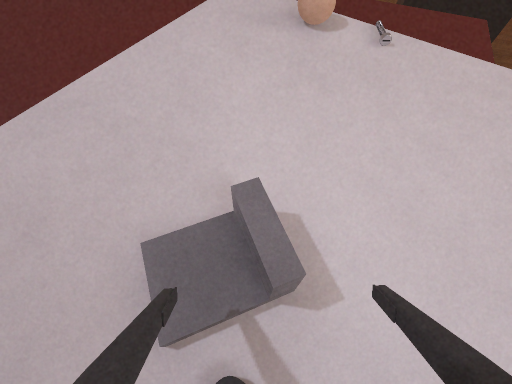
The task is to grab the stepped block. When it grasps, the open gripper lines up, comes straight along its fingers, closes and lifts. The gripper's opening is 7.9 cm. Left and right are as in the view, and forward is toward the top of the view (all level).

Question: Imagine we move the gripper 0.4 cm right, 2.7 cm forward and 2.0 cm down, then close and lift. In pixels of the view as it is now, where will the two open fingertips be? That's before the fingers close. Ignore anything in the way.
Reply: (201, 245) and (352, 243)

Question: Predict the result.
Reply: It's held firmly, and lifts cleanly.
